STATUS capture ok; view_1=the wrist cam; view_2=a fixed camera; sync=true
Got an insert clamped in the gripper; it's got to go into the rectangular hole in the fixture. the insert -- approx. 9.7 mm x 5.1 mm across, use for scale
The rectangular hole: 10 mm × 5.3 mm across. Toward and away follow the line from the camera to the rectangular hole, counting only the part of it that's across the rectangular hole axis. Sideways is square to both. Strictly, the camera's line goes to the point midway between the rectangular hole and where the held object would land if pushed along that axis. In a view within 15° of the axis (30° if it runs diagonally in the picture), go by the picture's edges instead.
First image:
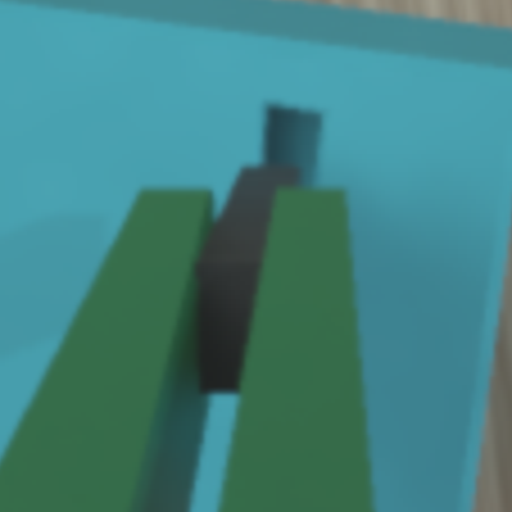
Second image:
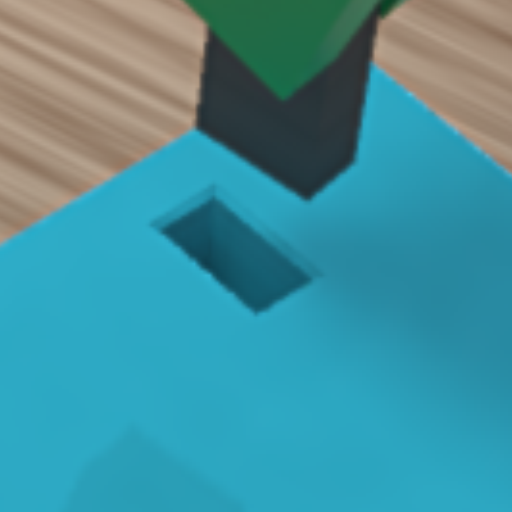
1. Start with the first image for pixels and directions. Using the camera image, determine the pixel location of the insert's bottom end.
(272, 221)
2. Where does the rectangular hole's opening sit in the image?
(287, 162)
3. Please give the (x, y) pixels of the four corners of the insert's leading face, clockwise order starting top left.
(242, 166), (300, 166), (302, 276), (244, 275)
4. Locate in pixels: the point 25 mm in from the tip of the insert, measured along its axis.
(233, 326)
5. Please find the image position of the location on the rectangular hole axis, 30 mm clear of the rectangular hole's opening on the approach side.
(246, 268)
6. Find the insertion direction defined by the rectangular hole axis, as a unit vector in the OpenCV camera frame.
[0.09, -0.12, 0.99]
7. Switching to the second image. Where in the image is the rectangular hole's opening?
(236, 249)
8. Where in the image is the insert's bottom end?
(274, 145)
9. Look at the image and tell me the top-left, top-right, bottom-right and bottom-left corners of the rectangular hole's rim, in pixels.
(159, 224), (215, 190), (313, 274), (257, 309)
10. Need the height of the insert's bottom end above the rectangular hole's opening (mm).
11.8 mm
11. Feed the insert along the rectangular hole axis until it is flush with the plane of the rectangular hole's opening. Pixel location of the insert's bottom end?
(257, 264)
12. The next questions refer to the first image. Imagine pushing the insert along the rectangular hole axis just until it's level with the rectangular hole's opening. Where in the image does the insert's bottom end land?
(286, 182)
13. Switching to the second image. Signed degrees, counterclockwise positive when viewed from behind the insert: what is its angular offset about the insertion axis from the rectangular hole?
+8
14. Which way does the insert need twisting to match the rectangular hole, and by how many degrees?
Clockwise, 8°
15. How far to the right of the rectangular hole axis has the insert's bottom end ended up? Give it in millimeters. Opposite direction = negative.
1.6
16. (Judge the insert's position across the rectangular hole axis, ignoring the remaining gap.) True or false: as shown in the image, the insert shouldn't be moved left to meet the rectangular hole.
False
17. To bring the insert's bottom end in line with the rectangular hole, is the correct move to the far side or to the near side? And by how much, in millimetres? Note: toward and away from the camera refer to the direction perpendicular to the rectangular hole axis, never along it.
far side, 1.2 mm
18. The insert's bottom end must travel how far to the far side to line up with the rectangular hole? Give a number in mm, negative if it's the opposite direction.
1.2
